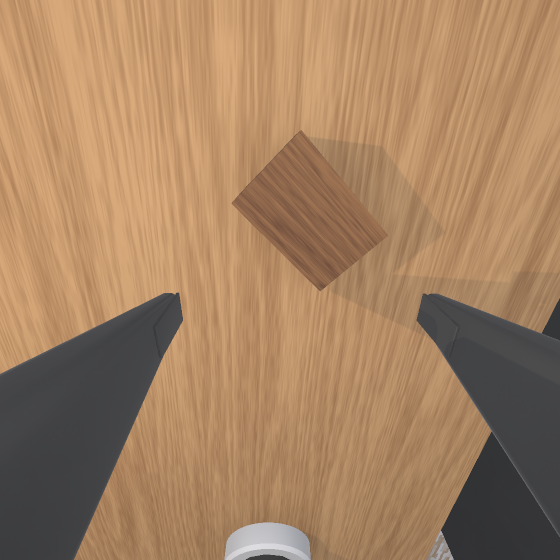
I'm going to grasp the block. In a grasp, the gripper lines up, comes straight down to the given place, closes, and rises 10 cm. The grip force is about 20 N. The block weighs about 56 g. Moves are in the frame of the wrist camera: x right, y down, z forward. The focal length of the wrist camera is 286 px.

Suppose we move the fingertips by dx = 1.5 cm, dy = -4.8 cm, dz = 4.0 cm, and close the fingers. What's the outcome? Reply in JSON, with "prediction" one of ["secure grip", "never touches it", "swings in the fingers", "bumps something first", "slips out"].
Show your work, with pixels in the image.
Open fingertips: (235, 210) and (410, 211)
Their height above the table: 1.1 cm
Way in: clear.
The fingers overlap it by 2.7 cm from their tips.
Width at the pads: 5.1 cm
Once gripped, the pads press on it about 15° from head-on.
Weight: about 56 g
Center of mass: (307, 211), 0.3 cm horizontally from the middle of where it's gripped
The pads can hold that.
Answer: {"prediction": "secure grip"}

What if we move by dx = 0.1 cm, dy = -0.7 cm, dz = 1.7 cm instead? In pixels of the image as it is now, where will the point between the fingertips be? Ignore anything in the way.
(301, 287)

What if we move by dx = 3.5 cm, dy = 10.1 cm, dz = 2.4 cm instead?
(371, 514)

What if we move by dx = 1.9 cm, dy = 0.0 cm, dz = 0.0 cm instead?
(350, 305)

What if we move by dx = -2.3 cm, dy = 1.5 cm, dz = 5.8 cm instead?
(255, 322)

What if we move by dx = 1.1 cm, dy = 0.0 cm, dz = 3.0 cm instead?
(319, 301)

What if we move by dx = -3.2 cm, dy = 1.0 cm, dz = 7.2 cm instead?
(244, 311)

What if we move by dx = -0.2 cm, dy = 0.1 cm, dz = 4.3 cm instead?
(292, 301)

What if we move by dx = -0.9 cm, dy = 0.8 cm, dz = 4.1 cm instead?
(279, 314)
